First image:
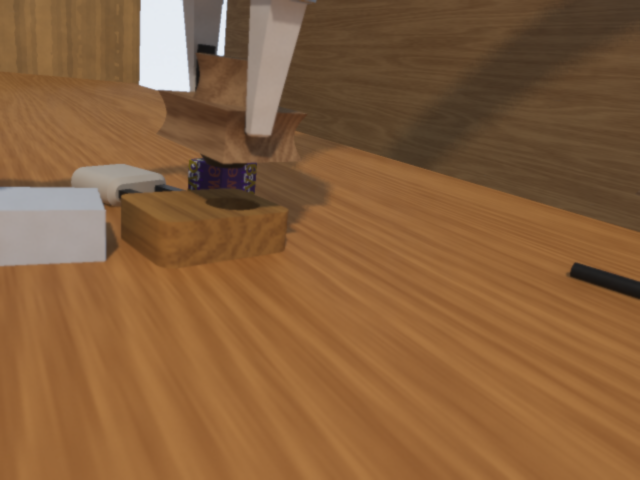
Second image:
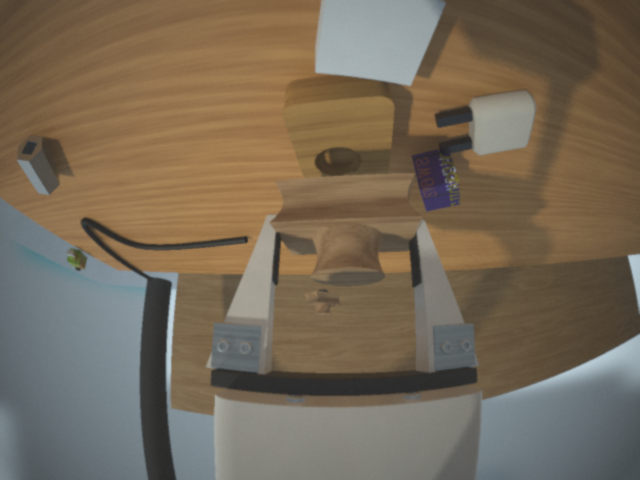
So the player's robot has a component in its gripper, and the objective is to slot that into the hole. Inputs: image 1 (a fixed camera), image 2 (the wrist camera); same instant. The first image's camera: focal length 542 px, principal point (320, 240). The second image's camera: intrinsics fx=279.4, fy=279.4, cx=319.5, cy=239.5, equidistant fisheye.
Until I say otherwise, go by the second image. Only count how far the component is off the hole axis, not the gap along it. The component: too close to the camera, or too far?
Too close
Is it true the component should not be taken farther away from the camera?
No
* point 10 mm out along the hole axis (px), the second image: (339, 179)
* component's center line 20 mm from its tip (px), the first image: (228, 115)
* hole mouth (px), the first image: (232, 203)
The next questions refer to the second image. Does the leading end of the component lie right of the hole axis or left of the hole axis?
right
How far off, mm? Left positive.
-3 mm
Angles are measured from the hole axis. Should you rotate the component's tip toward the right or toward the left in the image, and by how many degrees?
Toward the left, 2°
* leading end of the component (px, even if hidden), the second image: (346, 186)
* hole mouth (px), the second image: (338, 162)
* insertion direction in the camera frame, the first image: [-0.11, 0.95, 0.29]
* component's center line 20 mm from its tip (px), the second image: (347, 226)
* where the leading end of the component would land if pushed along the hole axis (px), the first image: (223, 201)
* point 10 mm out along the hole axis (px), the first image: (234, 179)
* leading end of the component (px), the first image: (225, 164)
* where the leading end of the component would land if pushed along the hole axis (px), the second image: (344, 158)
